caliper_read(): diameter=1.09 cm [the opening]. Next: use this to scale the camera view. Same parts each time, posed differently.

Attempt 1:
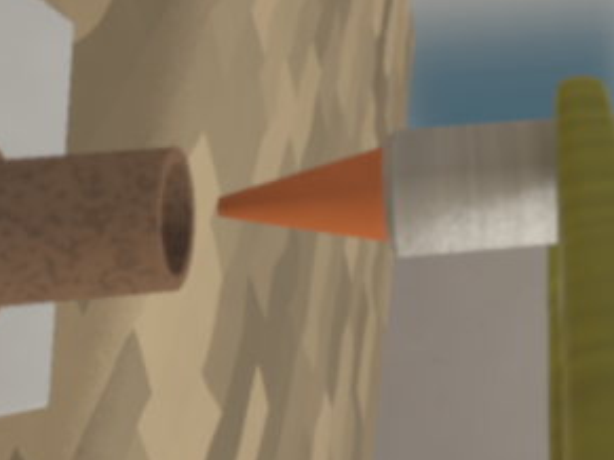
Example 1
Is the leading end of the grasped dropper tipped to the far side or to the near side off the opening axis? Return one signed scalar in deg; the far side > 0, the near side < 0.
0

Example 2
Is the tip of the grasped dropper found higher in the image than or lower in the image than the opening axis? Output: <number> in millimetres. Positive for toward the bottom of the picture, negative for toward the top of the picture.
-0.7

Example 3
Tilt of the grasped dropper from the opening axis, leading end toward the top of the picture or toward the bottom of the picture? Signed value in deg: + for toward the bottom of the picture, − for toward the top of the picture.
0

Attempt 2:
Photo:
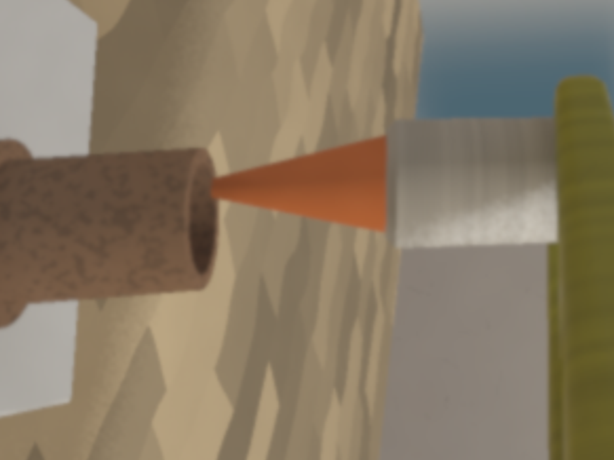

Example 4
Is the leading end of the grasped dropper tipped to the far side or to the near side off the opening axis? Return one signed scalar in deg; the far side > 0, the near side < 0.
-5

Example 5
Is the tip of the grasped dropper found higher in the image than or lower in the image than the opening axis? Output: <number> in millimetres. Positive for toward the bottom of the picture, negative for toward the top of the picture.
-2.9

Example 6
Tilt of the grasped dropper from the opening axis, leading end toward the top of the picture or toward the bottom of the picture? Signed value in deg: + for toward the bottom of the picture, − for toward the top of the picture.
-2

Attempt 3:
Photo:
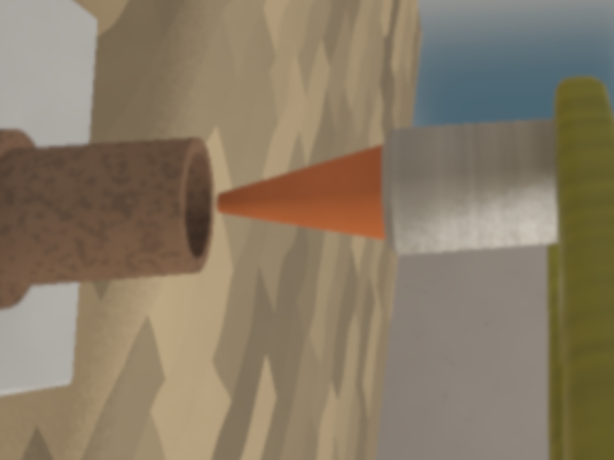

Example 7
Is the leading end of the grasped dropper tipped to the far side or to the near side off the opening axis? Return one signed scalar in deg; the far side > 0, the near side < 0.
0

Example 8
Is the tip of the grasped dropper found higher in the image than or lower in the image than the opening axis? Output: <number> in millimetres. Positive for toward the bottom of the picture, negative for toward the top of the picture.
0.0

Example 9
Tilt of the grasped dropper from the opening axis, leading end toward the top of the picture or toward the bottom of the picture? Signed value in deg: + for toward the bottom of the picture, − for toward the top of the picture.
0

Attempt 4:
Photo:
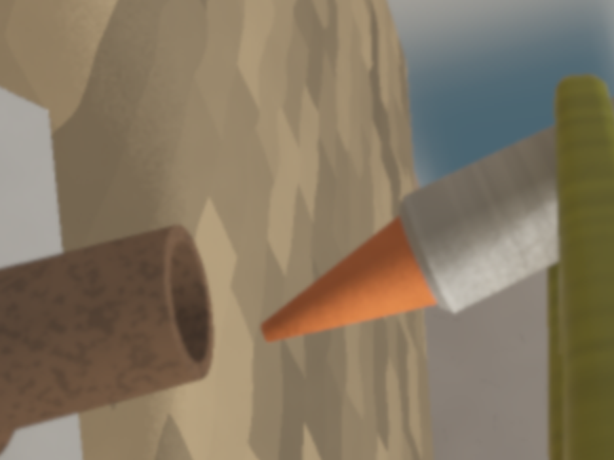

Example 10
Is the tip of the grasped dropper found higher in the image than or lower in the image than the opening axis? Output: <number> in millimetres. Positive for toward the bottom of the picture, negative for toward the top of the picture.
4.7

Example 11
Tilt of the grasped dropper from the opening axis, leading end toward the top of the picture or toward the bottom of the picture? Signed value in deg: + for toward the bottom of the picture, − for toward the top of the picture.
11

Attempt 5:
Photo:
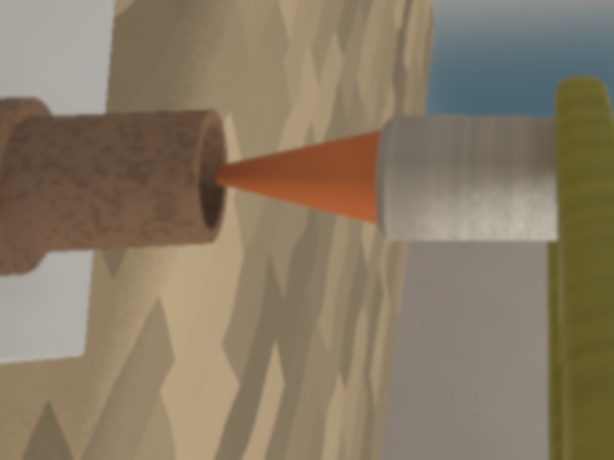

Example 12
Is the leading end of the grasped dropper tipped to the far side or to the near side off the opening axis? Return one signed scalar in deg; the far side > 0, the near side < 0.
2

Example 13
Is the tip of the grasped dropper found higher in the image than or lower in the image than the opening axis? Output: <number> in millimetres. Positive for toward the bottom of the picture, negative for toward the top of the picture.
-0.1

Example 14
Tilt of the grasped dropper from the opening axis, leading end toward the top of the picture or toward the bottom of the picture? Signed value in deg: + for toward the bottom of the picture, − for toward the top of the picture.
-3

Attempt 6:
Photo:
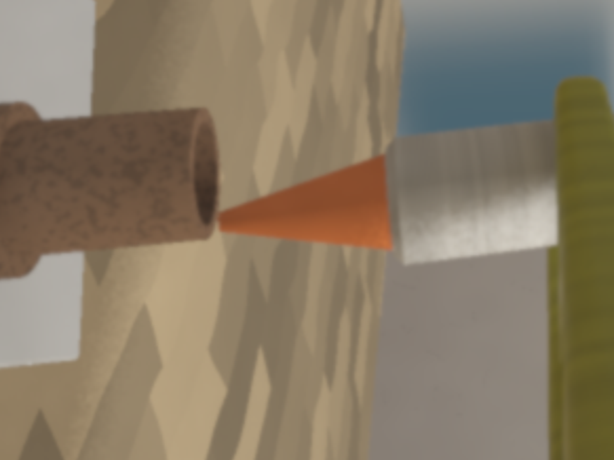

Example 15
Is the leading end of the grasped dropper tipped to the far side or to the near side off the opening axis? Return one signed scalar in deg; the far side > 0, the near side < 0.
-1

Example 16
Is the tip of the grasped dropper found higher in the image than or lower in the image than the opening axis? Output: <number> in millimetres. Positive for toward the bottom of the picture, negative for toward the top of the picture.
5.1

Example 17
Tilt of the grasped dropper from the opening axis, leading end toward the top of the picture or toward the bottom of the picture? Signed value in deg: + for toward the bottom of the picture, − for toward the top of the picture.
2

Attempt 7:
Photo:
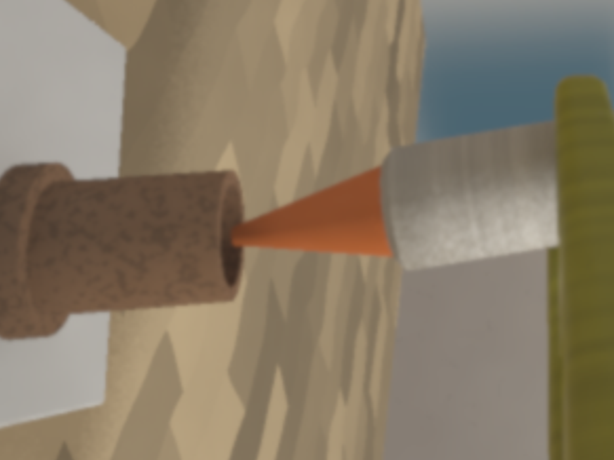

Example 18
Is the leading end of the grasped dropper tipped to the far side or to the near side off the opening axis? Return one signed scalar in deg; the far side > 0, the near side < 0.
7

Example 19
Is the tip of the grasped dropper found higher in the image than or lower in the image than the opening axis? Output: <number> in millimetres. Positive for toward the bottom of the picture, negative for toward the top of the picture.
0.1

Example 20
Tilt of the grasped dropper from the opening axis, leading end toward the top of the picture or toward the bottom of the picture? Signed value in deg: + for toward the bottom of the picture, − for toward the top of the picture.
5

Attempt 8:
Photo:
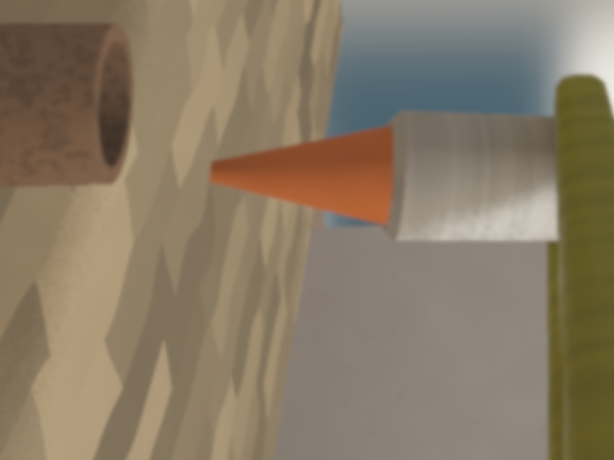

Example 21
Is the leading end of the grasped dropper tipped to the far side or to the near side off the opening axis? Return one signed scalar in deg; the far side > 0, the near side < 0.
-5

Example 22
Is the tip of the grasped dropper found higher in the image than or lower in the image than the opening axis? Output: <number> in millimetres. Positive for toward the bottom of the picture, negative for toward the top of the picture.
6.3

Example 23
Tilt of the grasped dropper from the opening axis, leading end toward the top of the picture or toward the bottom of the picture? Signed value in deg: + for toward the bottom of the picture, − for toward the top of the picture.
-3
